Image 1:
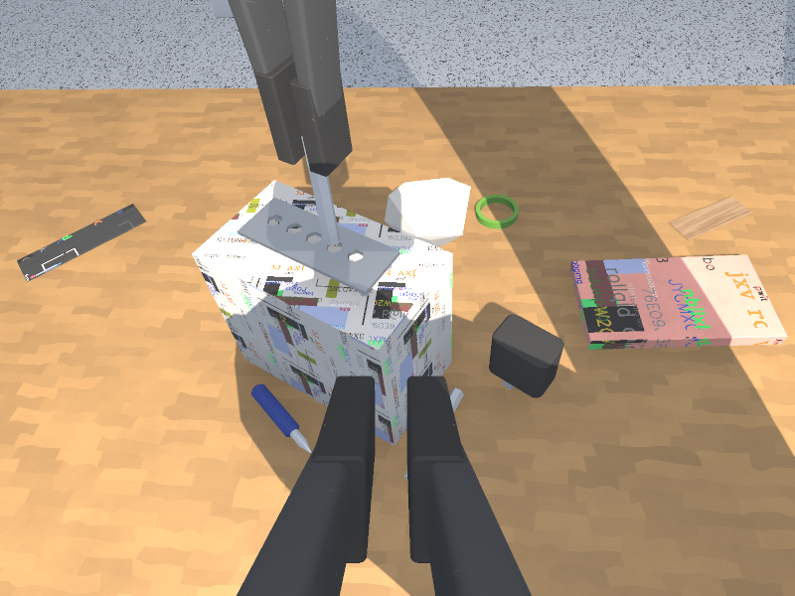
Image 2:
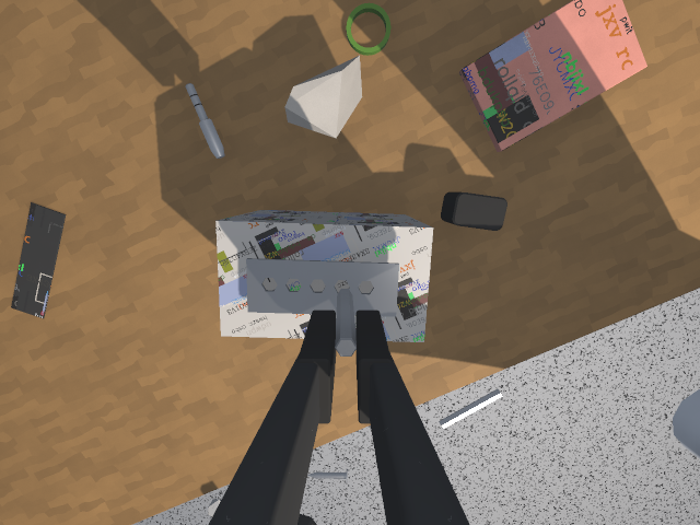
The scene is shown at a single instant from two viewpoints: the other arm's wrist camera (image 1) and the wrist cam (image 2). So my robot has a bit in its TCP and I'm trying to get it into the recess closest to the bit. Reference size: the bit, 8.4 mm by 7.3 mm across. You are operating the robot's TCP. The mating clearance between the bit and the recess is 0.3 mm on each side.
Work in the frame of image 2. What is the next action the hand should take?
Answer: Shift the bit 2 mm left and 2 mm closer to the camera. Then slide it straight in.
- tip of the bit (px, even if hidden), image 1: (332, 241)
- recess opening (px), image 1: (334, 246)
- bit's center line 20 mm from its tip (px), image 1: (326, 212)
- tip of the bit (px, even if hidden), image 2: (344, 294)
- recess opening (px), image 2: (341, 287)
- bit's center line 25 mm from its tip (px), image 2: (345, 310)
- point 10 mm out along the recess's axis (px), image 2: (341, 292)
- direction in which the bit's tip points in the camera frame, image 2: [-0.02, -0.21, 0.98]
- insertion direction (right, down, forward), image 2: [0.00, -0.20, 0.98]
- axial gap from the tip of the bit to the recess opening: 7 mm
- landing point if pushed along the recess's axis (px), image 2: (345, 291)
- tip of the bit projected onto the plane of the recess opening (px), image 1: (334, 250)
